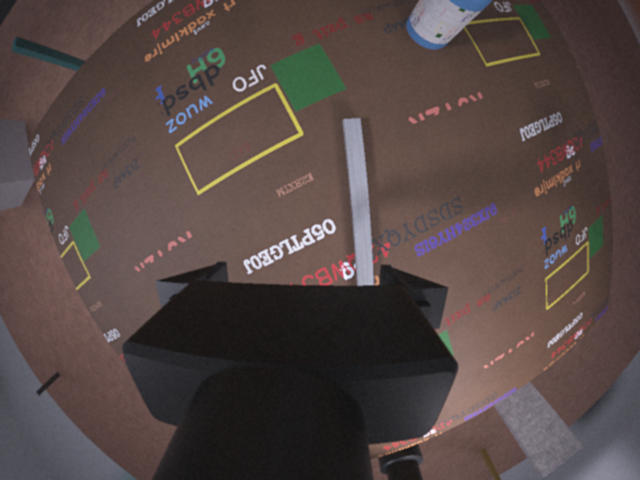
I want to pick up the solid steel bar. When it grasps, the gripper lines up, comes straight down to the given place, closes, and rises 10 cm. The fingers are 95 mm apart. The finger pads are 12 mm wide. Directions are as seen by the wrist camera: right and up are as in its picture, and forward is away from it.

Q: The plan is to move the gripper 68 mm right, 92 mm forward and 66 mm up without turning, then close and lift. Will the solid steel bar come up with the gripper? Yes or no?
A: Yes

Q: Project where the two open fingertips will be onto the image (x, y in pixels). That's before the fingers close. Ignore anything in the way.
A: (329, 193) and (421, 197)

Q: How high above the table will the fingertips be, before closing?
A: 8 mm
